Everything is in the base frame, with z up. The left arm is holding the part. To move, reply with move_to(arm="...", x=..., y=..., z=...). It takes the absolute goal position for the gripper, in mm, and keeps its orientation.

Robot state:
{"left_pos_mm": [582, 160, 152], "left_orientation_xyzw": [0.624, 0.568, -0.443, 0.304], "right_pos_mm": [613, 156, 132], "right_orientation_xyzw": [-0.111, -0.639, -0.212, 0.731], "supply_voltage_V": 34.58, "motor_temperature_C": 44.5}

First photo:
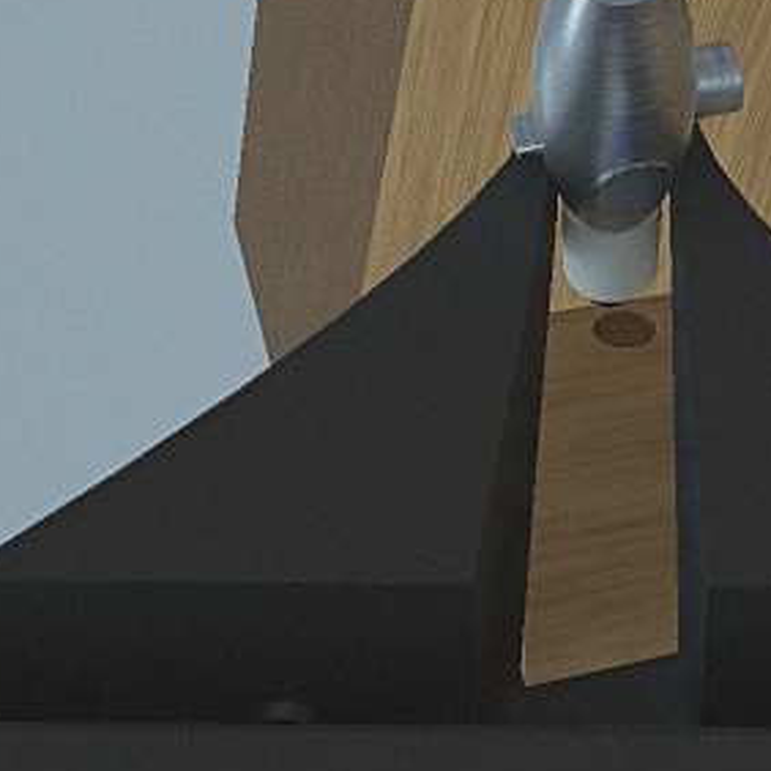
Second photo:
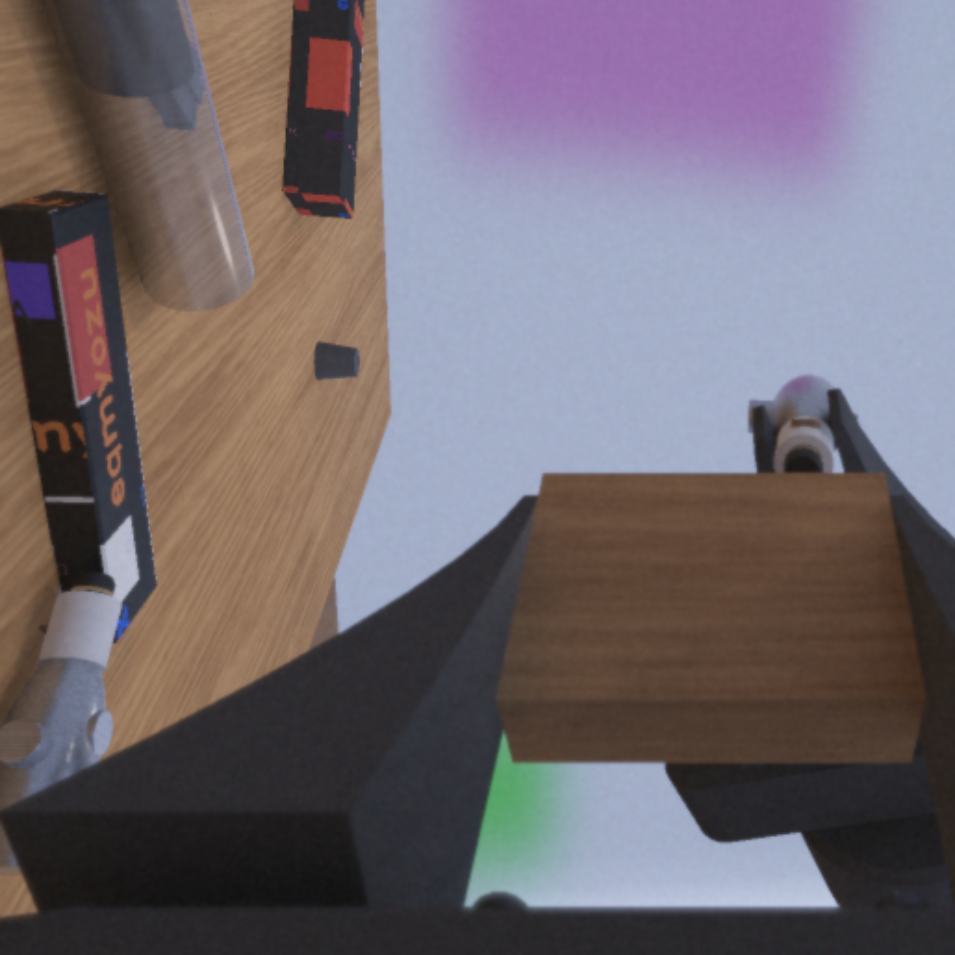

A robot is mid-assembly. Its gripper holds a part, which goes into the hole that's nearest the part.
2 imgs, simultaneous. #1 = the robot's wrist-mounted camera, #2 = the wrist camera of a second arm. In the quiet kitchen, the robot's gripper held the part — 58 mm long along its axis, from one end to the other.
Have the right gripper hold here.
move_to(arm="right", x=613, y=156, z=132)
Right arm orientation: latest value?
[-0.111, -0.639, -0.212, 0.731]
